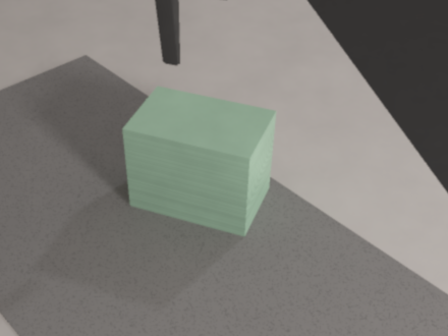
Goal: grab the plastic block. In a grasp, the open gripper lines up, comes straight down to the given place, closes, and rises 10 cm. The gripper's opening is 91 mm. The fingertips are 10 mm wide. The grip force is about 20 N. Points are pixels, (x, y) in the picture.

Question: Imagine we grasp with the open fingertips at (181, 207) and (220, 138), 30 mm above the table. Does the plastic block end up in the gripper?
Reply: Yes.
